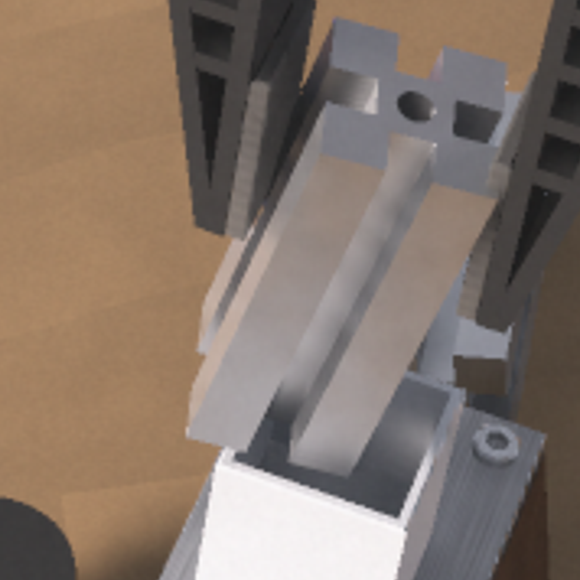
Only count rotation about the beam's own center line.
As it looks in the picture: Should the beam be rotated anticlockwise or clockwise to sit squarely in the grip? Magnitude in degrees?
14.8 deg clockwise
